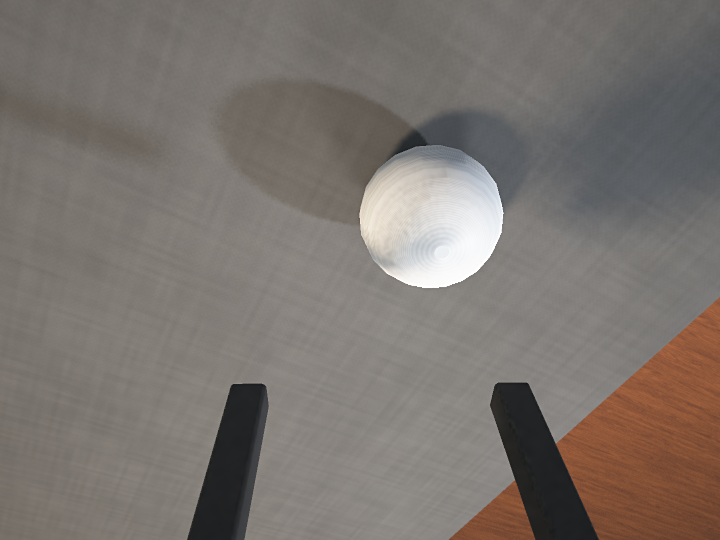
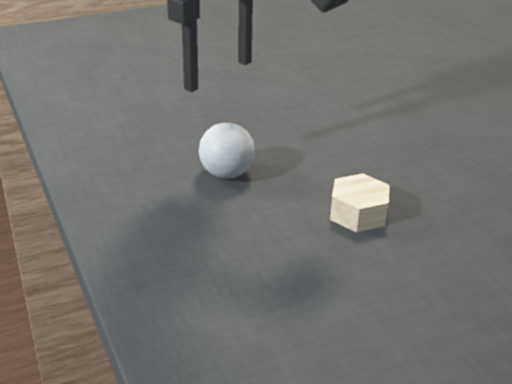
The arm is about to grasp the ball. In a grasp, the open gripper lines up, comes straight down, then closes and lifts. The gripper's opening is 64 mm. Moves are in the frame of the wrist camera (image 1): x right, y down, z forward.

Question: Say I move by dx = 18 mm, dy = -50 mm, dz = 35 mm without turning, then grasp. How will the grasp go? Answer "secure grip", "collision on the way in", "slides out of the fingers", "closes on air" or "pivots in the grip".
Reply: secure grip

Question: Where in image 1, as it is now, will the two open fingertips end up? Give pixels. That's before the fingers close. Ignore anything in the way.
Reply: [338, 229] and [514, 230]

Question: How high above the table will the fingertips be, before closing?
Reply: 30 mm
